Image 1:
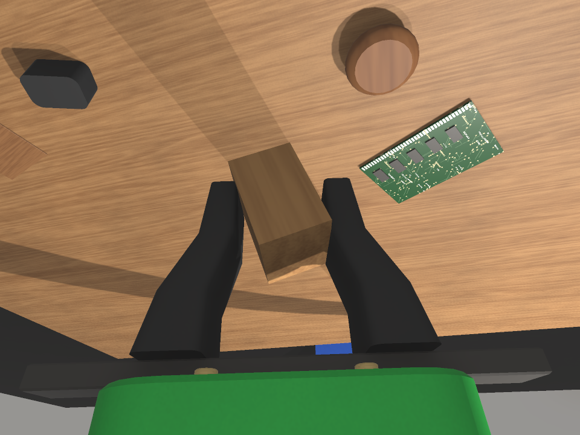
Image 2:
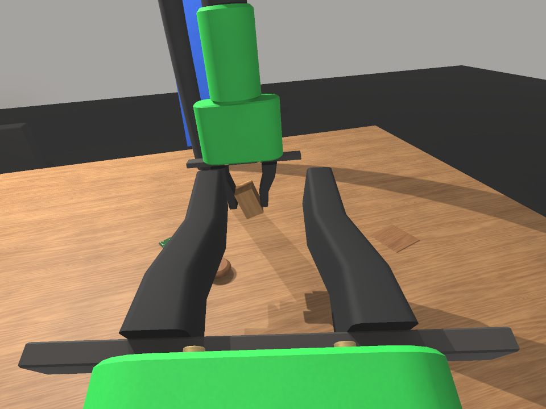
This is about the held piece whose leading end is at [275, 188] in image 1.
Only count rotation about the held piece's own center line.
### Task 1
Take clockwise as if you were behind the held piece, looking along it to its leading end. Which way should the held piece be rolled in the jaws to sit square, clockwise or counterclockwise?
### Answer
counterclockwise

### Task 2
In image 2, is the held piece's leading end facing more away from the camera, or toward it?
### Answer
toward

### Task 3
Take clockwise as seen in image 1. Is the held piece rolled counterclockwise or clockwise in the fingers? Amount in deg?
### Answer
counterclockwise, 18°
